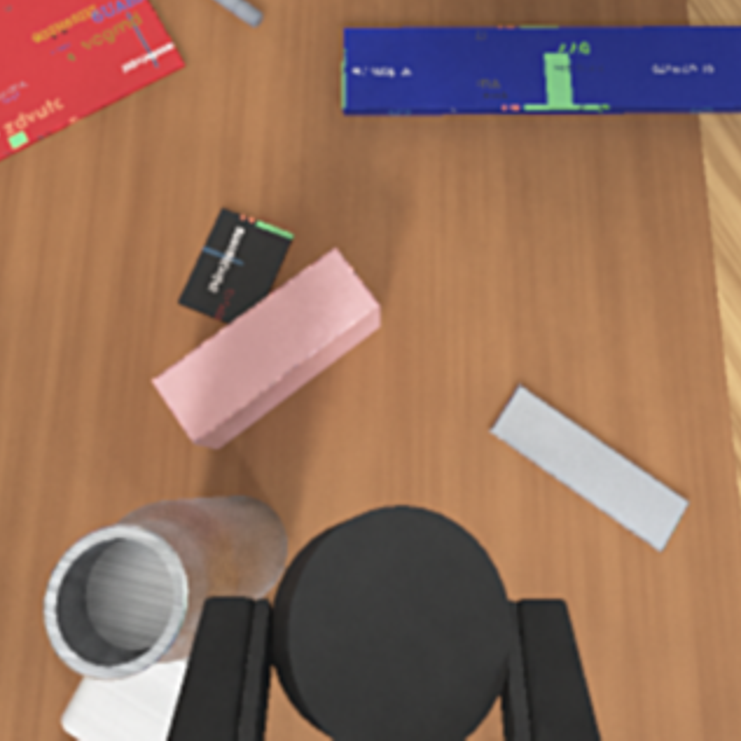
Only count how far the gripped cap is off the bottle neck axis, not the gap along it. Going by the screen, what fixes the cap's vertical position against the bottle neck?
Bring it higher

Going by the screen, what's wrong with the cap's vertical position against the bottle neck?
It's low

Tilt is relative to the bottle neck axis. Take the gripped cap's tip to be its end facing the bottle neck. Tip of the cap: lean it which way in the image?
Right

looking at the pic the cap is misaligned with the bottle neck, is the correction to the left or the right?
to the left

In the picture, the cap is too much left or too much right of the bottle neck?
Too much right

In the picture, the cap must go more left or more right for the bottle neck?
More left

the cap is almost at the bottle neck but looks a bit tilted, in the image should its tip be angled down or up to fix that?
its tip should be angled up.

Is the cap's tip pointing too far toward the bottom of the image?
Yes
